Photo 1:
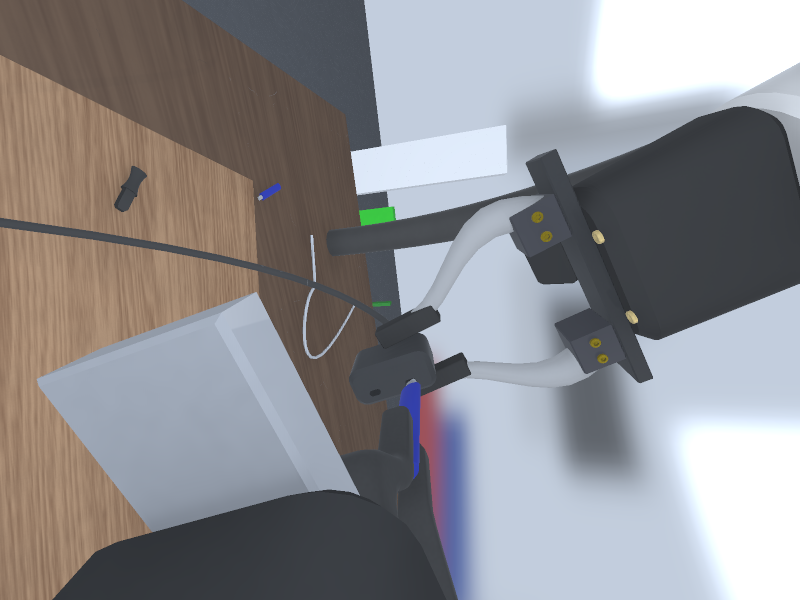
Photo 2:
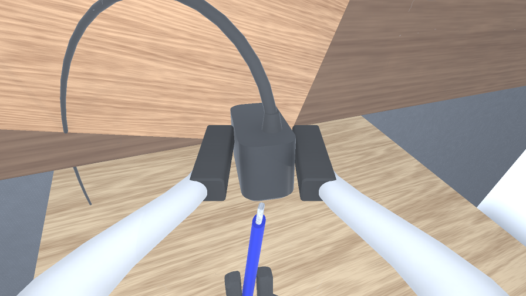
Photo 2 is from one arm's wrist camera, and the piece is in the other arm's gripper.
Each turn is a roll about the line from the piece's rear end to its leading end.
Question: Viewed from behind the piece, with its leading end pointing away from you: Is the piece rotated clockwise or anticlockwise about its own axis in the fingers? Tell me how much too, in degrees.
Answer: Anticlockwise, 21°
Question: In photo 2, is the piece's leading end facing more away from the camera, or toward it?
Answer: Toward
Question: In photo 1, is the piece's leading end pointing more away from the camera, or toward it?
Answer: Away
